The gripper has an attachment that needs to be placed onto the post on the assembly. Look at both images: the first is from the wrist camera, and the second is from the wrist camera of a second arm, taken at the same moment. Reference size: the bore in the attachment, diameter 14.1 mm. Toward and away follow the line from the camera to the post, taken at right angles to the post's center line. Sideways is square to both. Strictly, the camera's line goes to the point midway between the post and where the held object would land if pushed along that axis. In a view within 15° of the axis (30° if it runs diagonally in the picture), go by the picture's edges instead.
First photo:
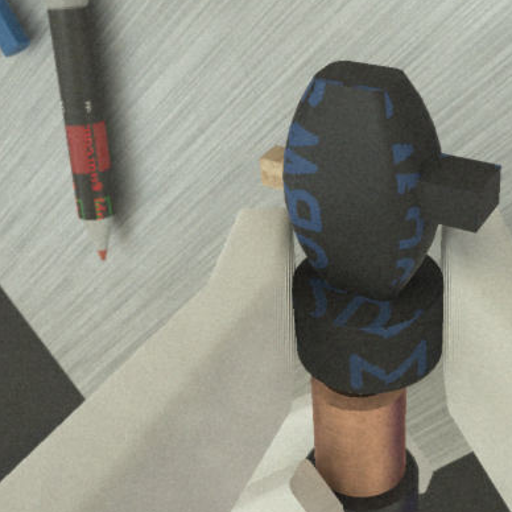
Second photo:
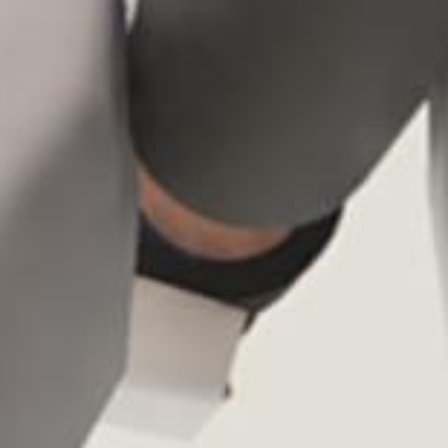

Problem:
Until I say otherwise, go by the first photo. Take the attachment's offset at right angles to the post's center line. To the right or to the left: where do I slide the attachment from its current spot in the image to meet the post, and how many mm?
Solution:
To the left, 1.6 mm

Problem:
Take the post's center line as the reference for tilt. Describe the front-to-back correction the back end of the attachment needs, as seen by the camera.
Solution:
Leaning away from the camera

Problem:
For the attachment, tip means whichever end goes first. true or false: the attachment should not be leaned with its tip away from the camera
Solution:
true
